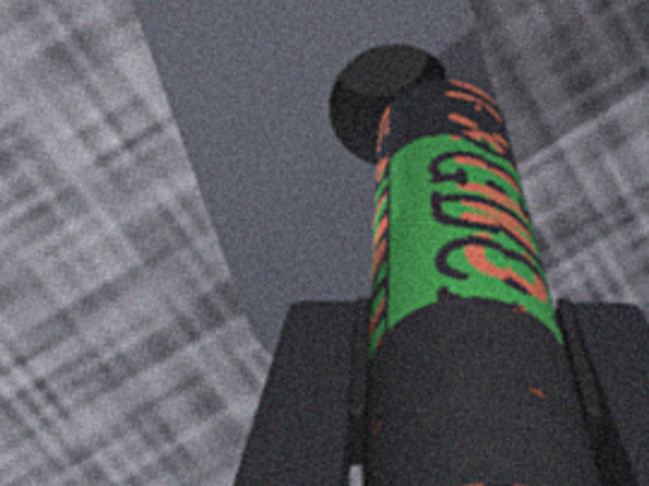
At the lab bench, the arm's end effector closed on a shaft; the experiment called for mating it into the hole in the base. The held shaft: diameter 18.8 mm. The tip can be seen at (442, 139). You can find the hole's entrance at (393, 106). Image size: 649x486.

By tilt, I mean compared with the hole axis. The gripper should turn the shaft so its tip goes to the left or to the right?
So the tip goes to the left.

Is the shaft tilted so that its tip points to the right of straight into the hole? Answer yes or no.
yes

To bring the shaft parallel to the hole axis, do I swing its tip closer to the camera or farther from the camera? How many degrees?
farther, 4 degrees

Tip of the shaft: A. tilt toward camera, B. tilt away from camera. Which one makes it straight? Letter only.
B

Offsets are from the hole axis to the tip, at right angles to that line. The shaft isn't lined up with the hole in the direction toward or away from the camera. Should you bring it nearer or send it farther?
Nearer

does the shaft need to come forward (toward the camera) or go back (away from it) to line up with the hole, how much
forward, 5.3 mm
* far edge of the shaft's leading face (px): (460, 193)
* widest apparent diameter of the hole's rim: 130 px
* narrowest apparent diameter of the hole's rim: 121 px
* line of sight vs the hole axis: 21 degrees
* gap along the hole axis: 5.2 mm
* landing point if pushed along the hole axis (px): (437, 126)
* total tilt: 8 degrees
